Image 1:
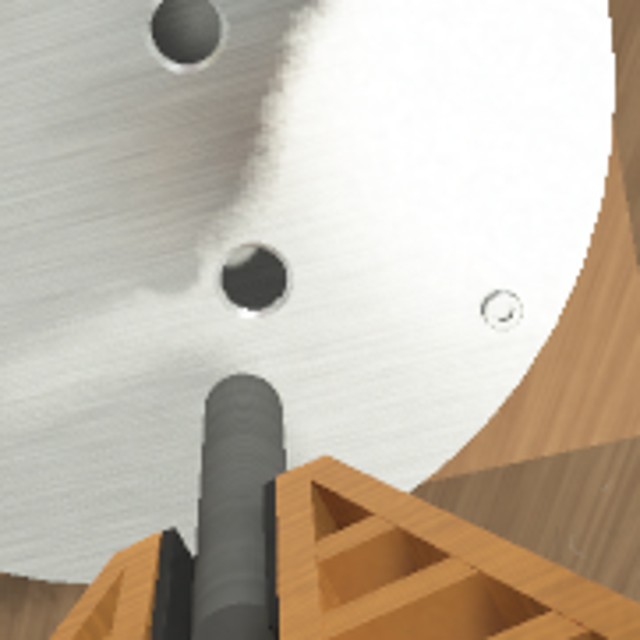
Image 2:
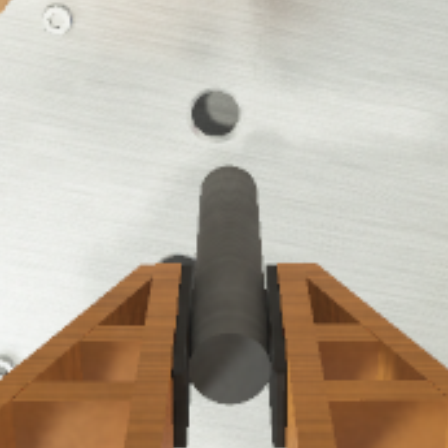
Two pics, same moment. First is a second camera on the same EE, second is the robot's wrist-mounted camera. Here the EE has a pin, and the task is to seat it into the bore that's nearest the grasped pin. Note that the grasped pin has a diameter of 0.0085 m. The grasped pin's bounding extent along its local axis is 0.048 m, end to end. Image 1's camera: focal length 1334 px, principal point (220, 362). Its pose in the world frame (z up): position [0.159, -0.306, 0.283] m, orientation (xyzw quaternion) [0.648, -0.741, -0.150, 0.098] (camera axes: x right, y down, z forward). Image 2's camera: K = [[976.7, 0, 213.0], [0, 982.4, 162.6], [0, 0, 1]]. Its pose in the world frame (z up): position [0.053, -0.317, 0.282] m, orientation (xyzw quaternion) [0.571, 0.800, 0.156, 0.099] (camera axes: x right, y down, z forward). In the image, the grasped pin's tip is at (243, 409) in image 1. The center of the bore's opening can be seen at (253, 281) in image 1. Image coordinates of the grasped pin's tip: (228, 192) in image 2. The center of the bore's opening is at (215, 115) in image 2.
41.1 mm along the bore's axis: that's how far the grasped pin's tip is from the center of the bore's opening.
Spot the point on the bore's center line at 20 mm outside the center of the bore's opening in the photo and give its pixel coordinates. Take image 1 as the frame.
(249, 328)

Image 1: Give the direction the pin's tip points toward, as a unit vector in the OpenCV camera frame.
[0.01, -0.35, 0.94]

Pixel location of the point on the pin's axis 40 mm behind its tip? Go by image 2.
(229, 330)

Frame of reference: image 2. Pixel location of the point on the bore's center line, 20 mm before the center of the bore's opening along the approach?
(218, 153)

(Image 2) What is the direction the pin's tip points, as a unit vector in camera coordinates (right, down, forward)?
[0.01, -0.35, 0.94]

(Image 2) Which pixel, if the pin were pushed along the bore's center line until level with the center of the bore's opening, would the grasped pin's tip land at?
(221, 106)

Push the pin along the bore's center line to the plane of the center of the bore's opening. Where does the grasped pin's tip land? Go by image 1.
(253, 295)

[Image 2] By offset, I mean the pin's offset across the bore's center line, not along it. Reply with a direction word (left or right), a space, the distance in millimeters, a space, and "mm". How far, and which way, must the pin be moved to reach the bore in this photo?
left 1.1 mm

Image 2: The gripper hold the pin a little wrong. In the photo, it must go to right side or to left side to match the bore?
Left side

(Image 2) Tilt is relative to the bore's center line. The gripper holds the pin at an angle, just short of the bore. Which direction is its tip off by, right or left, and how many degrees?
Right, 2 degrees

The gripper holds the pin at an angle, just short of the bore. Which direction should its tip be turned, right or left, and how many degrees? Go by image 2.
Left, 2 degrees

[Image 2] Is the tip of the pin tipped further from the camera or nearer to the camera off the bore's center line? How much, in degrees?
further, 1 degree

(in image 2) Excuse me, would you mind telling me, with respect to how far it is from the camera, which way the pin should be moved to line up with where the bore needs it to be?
Farther from the camera

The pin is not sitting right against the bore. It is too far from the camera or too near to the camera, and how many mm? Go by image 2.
Too near to the camera, by 1.8 mm.
